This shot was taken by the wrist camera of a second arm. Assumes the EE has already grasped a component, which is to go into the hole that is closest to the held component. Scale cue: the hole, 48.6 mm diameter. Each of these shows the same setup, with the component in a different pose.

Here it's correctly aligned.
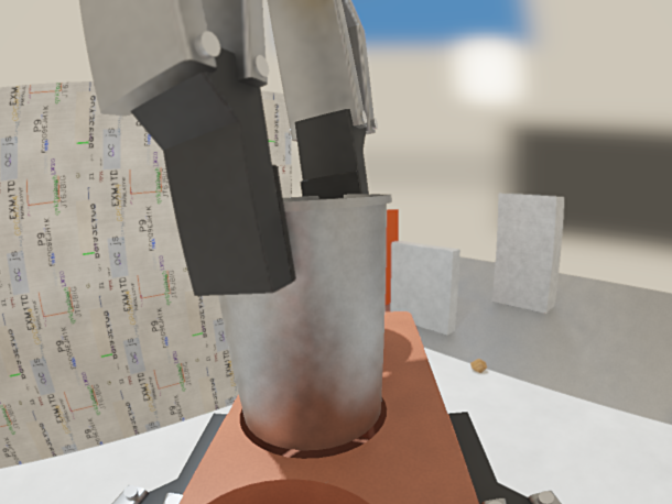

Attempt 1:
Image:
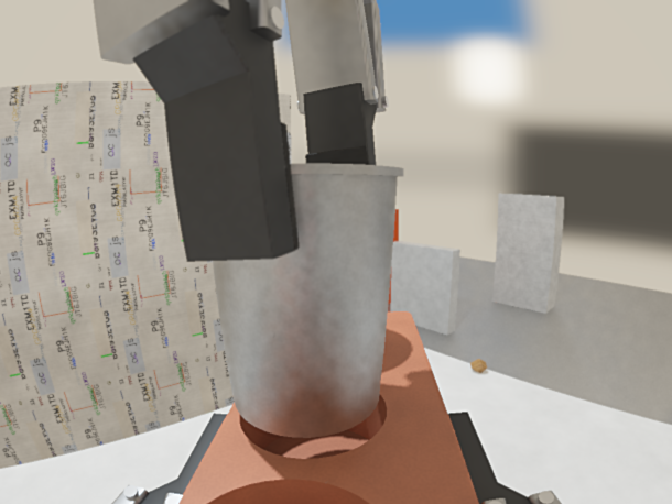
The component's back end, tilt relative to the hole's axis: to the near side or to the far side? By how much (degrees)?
Near side, 1.7 deg
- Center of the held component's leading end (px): [306, 391]
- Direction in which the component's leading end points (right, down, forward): [-0.01, 0.97, 0.23]

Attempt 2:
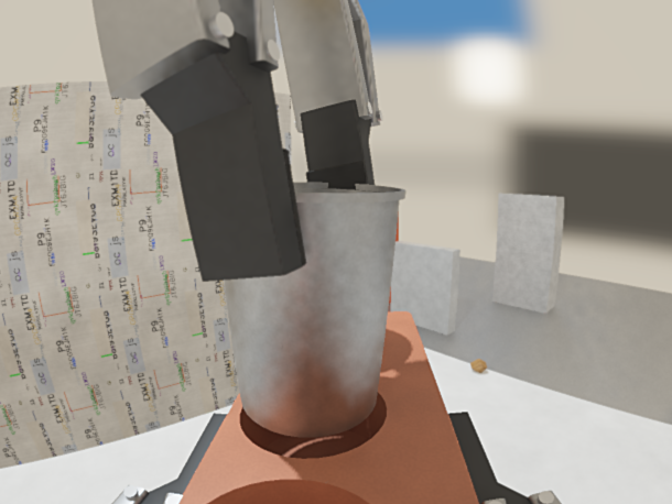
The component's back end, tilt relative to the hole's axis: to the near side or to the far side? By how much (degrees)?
Near side, 3.8 deg
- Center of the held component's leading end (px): [308, 392]
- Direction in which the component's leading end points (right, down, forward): [-0.03, 0.96, 0.26]

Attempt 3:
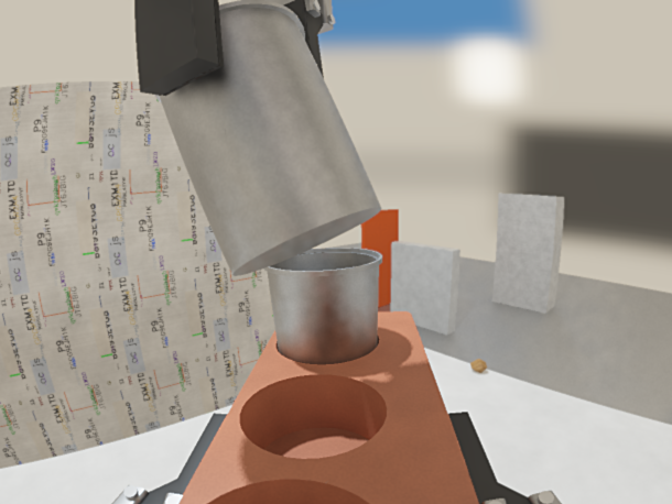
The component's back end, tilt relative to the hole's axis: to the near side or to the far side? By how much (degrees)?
Far side, 15.1 deg
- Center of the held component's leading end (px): [307, 242]
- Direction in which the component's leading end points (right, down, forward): [0.41, 0.91, -0.01]

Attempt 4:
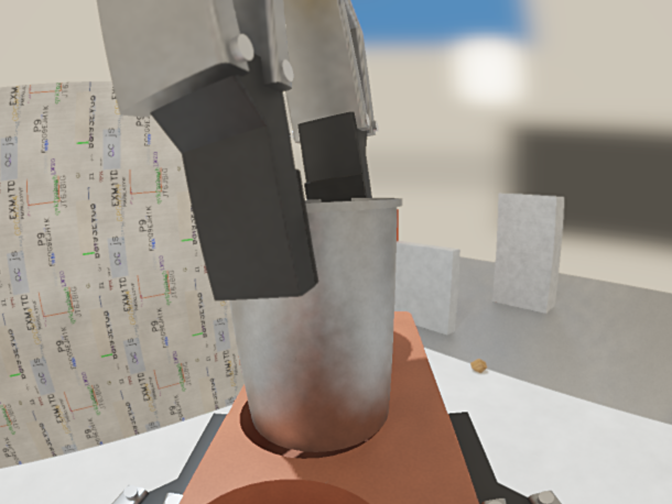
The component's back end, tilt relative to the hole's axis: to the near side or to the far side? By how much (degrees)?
Far side, 0.8 deg
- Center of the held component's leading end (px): [320, 408]
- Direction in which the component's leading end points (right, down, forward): [0.04, 0.98, 0.19]

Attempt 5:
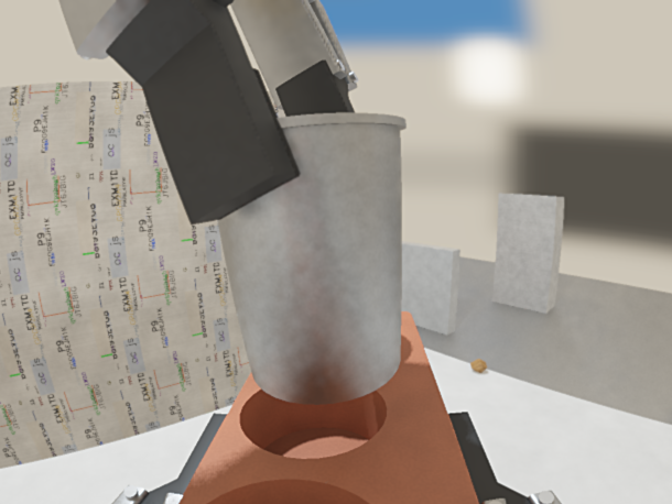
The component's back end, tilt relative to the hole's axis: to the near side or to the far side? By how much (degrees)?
Near side, 4.0 deg
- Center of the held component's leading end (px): [325, 358]
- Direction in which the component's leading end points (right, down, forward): [0.08, 0.96, 0.28]

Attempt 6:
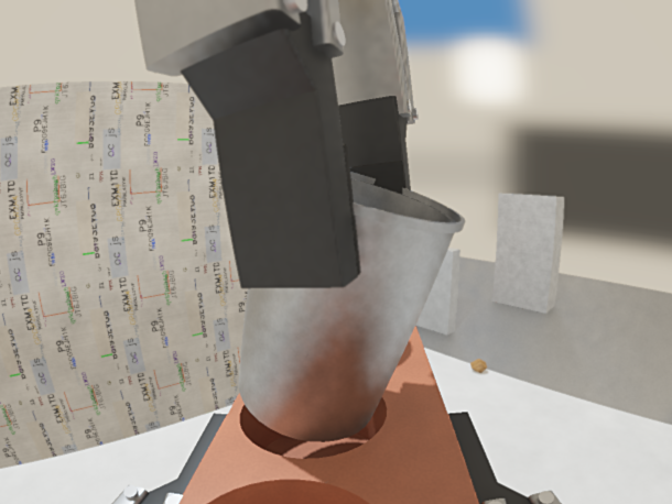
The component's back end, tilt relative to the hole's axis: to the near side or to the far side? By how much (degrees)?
Near side, 11.3 deg
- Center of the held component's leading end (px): [307, 388]
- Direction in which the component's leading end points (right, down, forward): [-0.25, 0.90, 0.35]

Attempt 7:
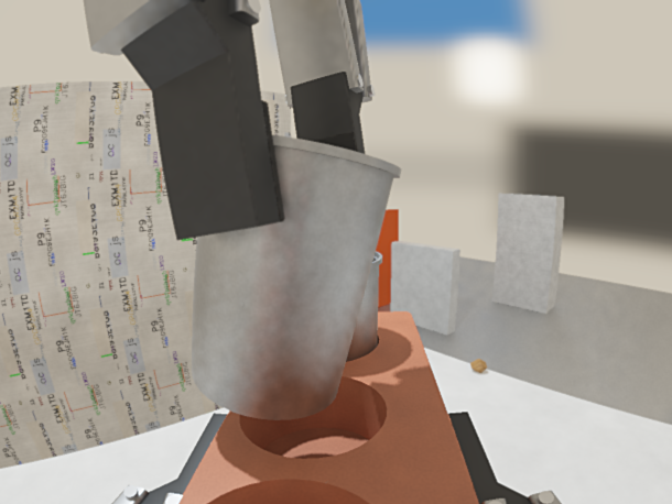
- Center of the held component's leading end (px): [265, 374]
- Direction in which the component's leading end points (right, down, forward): [-0.20, 0.96, 0.20]
